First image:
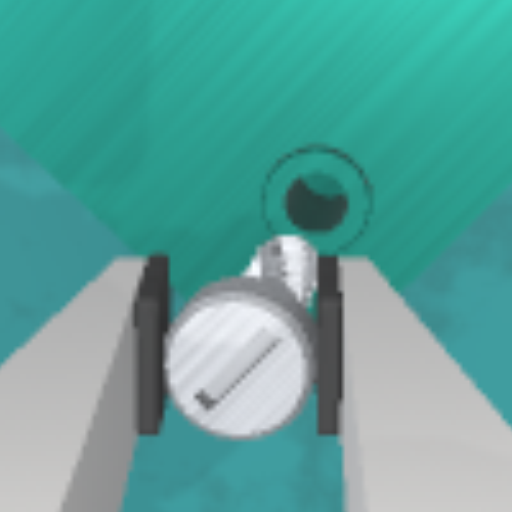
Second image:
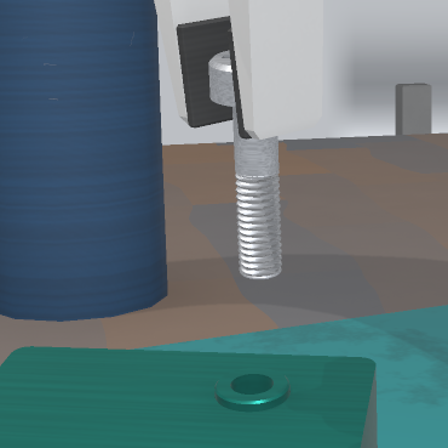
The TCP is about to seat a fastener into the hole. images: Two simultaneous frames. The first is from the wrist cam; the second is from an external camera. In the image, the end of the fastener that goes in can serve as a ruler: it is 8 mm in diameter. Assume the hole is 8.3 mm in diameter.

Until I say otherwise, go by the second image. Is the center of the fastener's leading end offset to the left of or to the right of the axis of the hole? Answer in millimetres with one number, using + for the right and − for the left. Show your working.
Tip at (260, 271), hole at (252, 384)
Gap along the axis ≈ 22.9 mm
Pushed straight in, it lands at (267, 382)
Its miss has a component of 15.1 px to the right
Scale that way ≈ 5.25 px/mm
Offset = 15.1 / 5.25 = 2.9 mm
Answer: 2.9
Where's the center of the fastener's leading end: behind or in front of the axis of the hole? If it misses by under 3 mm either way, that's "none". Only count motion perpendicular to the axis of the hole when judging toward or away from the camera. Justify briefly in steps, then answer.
The second image: tip at (260, 271), hole at (252, 384)
The first image: tip at (288, 265), hole at (316, 203)
Let g be the gap along the axis, d the offset away from the second image's camera, and s the offset to the right in the second image
s ≈ 2.9 mm
In the second image it looks 20.3 mm out along the axis: 0.88 g + 0.47 d = 20.3
In the first image it looks -0.5 mm across the axis (right is positive): 0.98 d - 0.21 s = -0.5
Solving: g = 23.0 mm, d = 0.1 mm
Answer: none
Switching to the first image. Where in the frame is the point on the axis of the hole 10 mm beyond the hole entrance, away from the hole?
(309, 220)
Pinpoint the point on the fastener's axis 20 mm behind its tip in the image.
(264, 312)
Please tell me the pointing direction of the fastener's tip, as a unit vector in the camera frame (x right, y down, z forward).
[0.13, -0.30, 0.94]
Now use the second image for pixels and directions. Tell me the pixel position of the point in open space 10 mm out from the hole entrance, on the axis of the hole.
(249, 336)
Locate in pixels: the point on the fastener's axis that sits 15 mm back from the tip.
(257, 194)
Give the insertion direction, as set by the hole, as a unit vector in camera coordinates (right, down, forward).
[0.05, 0.93, 0.37]
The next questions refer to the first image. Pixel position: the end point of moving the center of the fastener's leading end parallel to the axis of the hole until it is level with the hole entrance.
(305, 221)
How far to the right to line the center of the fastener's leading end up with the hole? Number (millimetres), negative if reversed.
1.4
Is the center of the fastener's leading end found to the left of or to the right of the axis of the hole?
Left
